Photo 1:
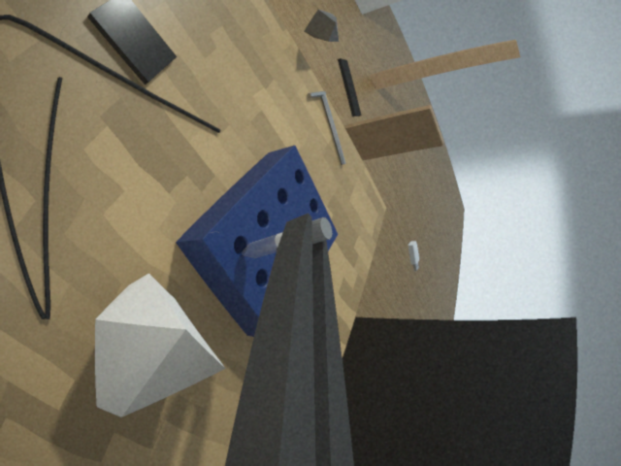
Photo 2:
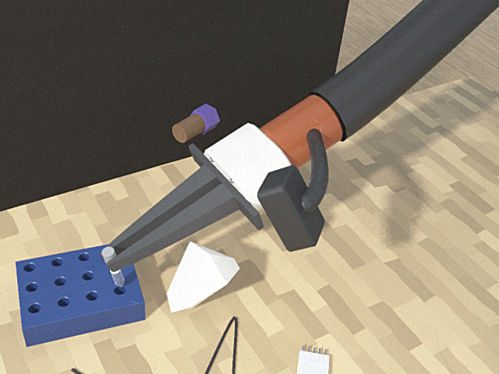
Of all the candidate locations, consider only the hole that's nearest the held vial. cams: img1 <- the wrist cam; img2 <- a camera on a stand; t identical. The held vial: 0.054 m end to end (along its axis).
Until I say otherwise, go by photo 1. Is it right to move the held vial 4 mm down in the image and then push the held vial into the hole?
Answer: No. That move goes the wrong way. Tilt the held vial's back end 10 deg down in the image and 5 deg closer to the camera, pivoting on its tip. Shift the held vial 4 mm up in the image. Then guide it straight in.
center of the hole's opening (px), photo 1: [241, 246]
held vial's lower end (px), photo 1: [242, 253]
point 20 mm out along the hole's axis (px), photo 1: [267, 244]
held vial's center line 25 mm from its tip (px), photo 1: [278, 242]
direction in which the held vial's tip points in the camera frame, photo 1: [-0.84, 0.25, 0.49]
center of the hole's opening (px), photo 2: [120, 289]
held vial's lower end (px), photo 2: [121, 286]
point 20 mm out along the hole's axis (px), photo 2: [118, 275]
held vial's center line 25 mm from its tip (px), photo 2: [115, 270]
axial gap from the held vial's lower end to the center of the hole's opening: 0 mm
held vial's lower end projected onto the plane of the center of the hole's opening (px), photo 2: [121, 286]
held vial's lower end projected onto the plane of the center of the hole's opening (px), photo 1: [242, 253]

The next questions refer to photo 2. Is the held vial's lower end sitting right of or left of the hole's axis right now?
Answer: right
